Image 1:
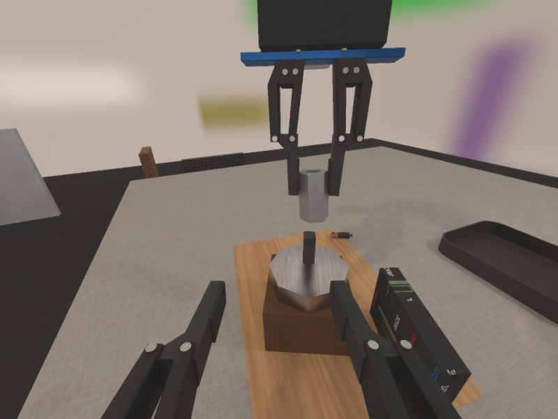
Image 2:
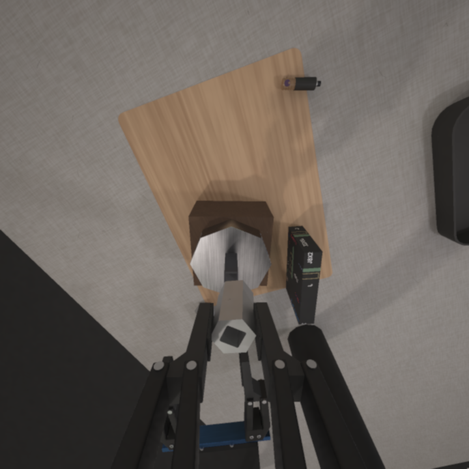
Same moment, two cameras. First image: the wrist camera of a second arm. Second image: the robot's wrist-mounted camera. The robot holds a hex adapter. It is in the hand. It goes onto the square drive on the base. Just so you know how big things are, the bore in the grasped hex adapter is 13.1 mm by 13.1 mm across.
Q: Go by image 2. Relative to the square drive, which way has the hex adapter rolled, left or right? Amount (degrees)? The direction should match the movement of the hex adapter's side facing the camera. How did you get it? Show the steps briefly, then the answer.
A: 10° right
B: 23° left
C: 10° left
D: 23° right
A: Across its leading end, its midline runs from (221, 288) to (249, 299)
Matched to the square drive, that would run from (220, 293) to (250, 294)
So it's rolled about 23° right
Answer: D

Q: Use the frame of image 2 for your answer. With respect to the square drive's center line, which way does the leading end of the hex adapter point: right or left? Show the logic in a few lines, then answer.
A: Leading end at (235, 293)
30 mm back along its center line: (234, 318)
If it were straight, that would be at (236, 322)
The difference has a component of 2.5 px left
At about 1.44 px/mm, that's 2.5 / 1.44 = 1.7 mm
Its tail end leans asin(1.7 / 30) = 3° that way, so its leading end points right
Answer: right

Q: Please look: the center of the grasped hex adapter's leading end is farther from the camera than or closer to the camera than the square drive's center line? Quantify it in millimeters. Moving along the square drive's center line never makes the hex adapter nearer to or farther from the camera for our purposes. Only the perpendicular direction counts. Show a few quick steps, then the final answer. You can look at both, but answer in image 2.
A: Image 2: leading end at (235, 293), square drive at (231, 278)
Image 1: leading end at (314, 217), square drive at (309, 233)
Let g be the gap along the axis, d the offset away from image 2's camera, and s the offset to the right in image 2
s ≈ 3.8 mm
In image 2 it looks 12.7 mm out along the axis: 0.59 g + 0.8 d - 0.01 s = 12.7
In image 1 it looks 16.4 mm out along the axis: 0.83 g - 0.55 d + 0.05 s = 16.4
Solving: g = 20.2 mm, d = 1.0 mm
Answer: farther, 1.0 mm

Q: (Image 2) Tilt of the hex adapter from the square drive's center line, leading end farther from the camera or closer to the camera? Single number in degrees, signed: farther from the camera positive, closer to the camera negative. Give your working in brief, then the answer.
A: If it were straight, the hex adapter would be seen about 40° from end-on
It's seen about 33° from end-on
Its tail end leans 40 - 33 = 7° closer to the camera, so its leading end points farther from the camera
Answer: 7
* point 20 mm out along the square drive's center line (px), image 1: (310, 217)
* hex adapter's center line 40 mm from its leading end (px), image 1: (313, 178)
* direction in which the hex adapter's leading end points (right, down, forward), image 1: [0.07, 0.94, 0.34]
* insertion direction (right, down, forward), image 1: [0.02, 0.89, 0.46]
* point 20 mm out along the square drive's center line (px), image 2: (231, 293)
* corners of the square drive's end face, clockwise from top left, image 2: (225, 273), (237, 273), (236, 283), (225, 282)
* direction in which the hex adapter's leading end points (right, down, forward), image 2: [0.05, -0.30, 0.95]
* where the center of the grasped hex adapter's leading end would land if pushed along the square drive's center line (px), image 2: (235, 279)
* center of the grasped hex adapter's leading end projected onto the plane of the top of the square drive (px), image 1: (313, 234)

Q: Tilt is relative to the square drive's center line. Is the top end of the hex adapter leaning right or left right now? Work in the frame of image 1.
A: Left

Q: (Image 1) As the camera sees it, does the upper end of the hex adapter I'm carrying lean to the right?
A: No
